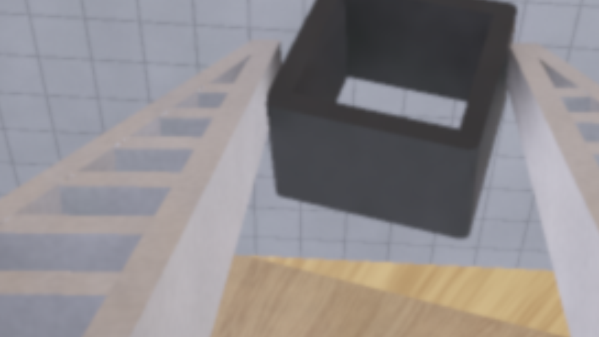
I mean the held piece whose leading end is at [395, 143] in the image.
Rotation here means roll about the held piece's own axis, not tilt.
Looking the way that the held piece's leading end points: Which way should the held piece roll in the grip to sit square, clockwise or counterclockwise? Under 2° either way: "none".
counterclockwise
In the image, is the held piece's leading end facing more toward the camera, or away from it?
away
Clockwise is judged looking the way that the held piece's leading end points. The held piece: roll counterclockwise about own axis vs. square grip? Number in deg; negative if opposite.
-15
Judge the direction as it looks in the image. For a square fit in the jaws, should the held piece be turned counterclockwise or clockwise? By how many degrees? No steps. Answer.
15° counterclockwise
